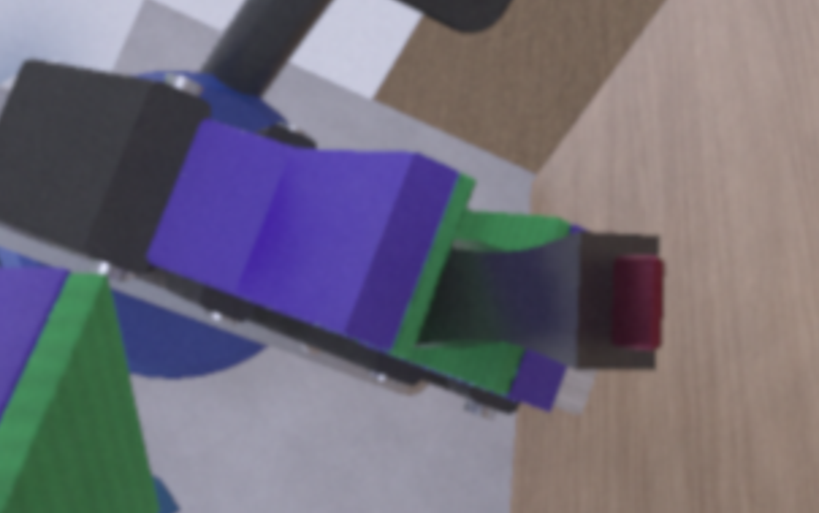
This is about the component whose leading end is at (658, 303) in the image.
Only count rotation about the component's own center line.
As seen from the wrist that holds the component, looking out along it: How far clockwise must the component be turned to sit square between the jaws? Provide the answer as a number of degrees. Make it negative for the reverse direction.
-19
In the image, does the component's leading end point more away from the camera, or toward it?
Toward
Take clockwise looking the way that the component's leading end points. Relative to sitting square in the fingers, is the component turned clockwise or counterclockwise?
Clockwise
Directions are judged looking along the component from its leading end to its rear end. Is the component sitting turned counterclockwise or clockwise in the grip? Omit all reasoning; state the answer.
Counterclockwise
